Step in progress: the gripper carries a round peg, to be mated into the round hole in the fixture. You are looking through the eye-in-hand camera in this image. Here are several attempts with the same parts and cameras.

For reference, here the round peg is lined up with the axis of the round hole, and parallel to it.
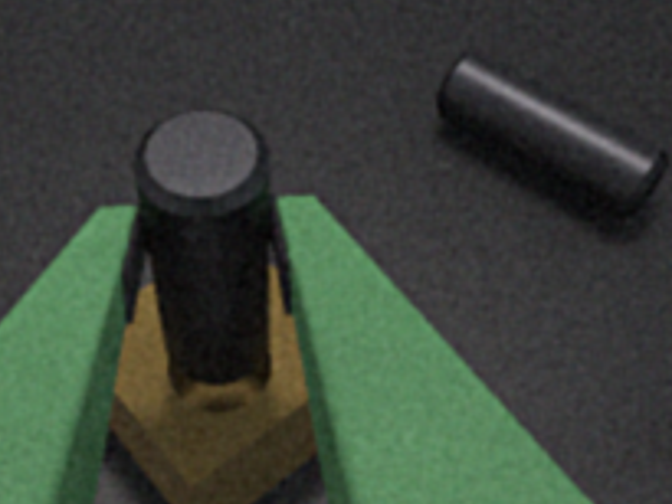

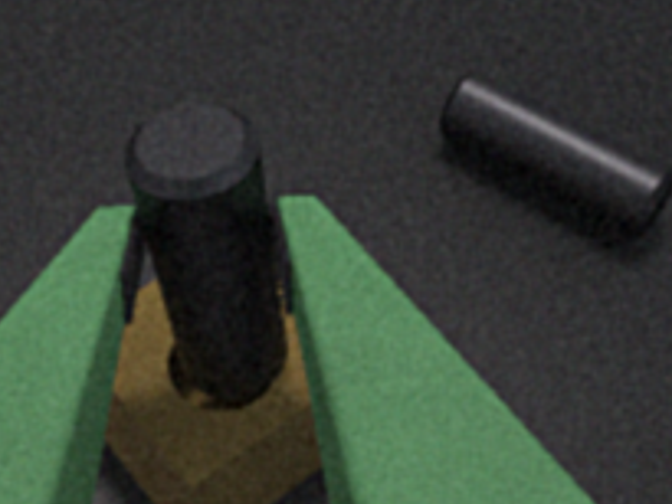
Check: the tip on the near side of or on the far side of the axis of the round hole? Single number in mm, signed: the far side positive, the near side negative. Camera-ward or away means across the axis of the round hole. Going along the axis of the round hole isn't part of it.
0.1

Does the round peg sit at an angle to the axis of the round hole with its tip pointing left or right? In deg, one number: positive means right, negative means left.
6.7

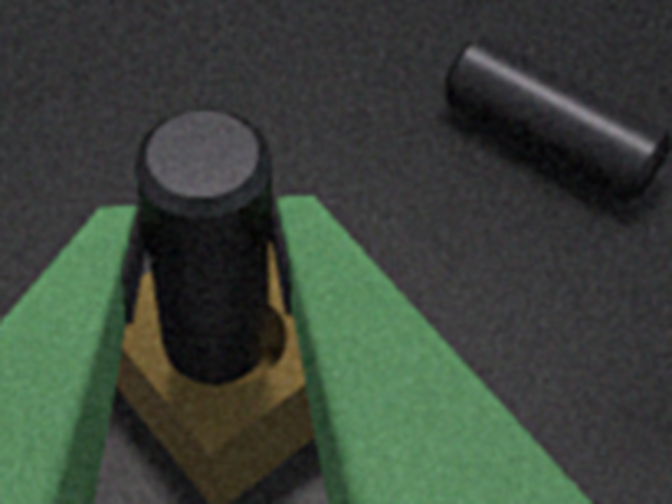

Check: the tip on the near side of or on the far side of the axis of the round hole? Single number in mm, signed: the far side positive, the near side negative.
-6.9

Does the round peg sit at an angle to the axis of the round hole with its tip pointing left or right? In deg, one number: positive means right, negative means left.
-0.6
